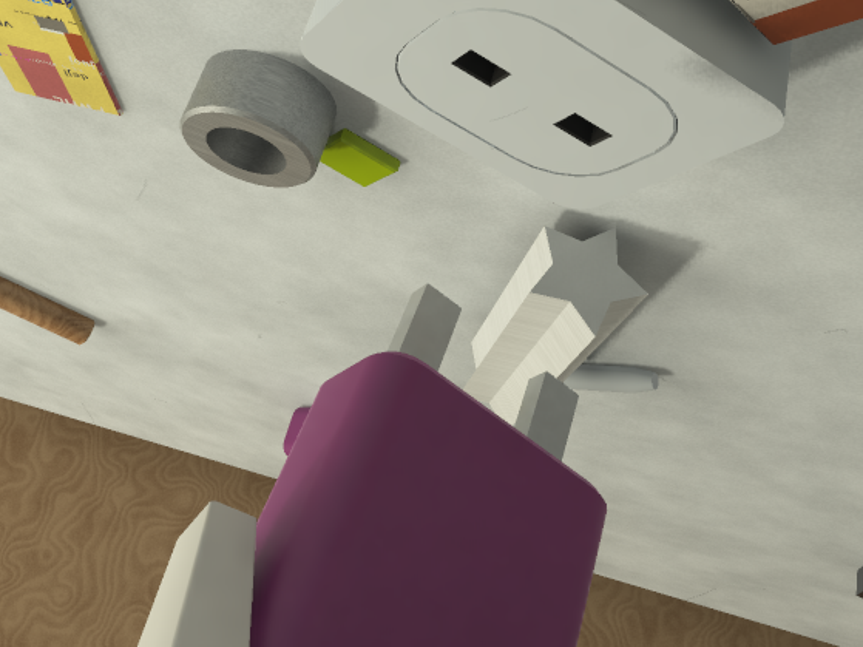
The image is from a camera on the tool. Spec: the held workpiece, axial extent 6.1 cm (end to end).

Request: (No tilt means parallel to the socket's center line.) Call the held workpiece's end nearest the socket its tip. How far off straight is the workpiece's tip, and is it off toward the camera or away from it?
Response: 13°, away from the camera

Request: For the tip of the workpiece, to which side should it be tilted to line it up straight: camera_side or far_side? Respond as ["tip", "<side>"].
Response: ["tip", "camera_side"]

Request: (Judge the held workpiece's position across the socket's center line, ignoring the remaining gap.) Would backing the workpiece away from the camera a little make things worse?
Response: No

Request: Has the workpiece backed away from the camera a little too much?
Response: No

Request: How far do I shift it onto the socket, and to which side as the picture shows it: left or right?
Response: 3.5 mm to the left

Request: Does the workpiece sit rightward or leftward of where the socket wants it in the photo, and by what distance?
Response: Rightward, 3.5 mm

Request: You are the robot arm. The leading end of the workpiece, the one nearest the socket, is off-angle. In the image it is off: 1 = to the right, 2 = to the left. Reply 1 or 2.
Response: 1

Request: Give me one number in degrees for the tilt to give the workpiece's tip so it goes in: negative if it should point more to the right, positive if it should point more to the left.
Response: +5°

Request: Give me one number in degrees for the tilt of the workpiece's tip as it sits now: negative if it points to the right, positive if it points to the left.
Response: -5°
